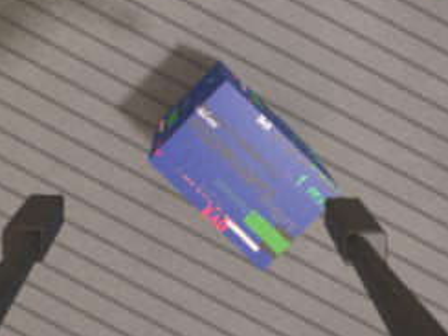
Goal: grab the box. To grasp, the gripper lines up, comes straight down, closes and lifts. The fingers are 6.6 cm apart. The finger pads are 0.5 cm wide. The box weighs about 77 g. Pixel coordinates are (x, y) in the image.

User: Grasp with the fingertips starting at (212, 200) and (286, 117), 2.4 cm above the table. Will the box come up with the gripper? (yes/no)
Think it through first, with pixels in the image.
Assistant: Way in: clear.
The fingers overlap it by 4.3 cm from their tips.
Width at the pads: 5.6 cm
Once gripped, the pads press on it head-on.
Weight: about 77 g
Center of mass: (238, 153), 1.0 cm horizontally from the middle of where it's gripped
The pads can hold that.
Answer: yes
